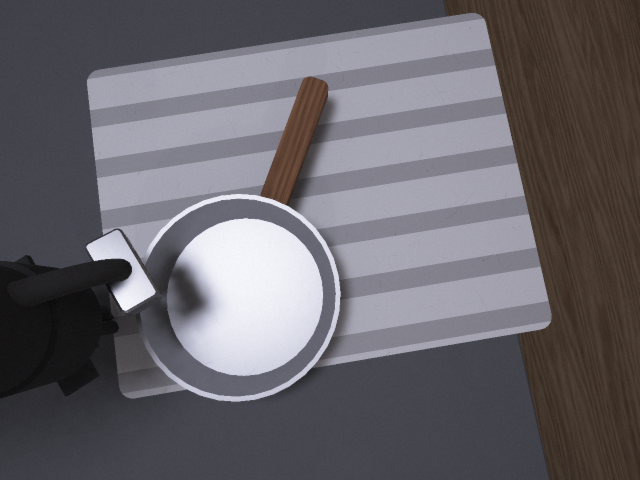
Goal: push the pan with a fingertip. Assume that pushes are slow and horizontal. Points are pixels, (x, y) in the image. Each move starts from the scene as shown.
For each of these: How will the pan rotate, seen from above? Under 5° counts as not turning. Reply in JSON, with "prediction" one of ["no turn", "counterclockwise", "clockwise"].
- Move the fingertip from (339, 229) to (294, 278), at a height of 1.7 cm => {"prediction": "clockwise"}
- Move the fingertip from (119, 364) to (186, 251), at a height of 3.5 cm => {"prediction": "clockwise"}
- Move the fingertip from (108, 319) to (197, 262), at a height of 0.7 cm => {"prediction": "clockwise"}
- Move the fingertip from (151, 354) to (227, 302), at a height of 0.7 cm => {"prediction": "no turn"}
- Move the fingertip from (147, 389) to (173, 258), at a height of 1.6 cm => {"prediction": "clockwise"}
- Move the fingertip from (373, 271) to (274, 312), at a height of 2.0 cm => {"prediction": "clockwise"}
